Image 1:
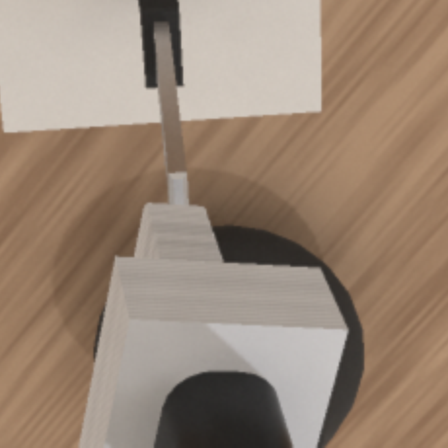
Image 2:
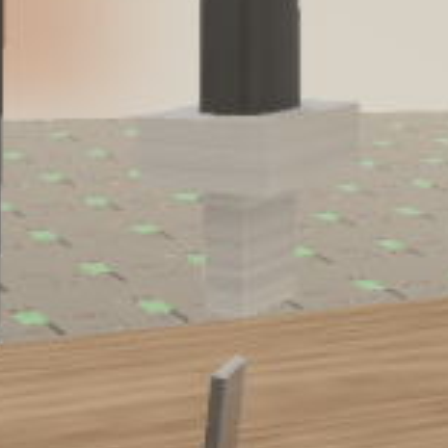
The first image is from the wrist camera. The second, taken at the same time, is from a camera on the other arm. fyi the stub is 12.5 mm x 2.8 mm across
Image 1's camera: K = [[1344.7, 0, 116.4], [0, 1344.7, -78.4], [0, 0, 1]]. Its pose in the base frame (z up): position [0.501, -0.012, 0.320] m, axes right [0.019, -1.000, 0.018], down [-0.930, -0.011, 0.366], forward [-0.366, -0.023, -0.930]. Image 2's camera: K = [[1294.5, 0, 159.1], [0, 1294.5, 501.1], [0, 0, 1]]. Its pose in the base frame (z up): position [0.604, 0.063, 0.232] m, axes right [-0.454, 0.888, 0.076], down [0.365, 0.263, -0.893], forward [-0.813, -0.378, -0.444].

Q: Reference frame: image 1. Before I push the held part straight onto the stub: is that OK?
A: Not yet. Tilt the held part's tail end 7 deg to the left, pivoting on its leading end. Twist it 13 deg anticlockwise, as seen from its tail end. Move the held part 3.1 mm to the right and 0.6 mm away from the viewer. Then slide it straight on.
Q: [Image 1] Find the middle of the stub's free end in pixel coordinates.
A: (179,210)
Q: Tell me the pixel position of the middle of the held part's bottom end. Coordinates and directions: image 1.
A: (163,258)
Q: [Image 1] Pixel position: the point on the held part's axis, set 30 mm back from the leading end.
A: (204,404)
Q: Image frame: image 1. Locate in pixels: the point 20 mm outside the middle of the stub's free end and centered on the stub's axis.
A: (188,292)
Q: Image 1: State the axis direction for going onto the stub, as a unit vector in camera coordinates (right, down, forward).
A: [-0.02, -0.37, 0.93]
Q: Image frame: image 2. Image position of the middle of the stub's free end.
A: (229,364)
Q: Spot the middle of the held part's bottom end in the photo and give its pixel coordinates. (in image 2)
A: (250,305)
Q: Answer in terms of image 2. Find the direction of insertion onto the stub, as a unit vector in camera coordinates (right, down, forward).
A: [-0.08, 0.89, 0.44]
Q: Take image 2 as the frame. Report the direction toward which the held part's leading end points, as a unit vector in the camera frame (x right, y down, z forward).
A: [0.03, 0.92, 0.39]
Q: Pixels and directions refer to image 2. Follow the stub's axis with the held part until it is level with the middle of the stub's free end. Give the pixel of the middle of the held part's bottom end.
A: (243,368)
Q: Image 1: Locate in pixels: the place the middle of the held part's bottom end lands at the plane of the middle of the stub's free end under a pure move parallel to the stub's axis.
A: (159,209)
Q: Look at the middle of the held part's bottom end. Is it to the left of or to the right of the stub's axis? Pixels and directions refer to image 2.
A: Right
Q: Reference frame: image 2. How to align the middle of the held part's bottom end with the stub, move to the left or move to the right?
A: Left
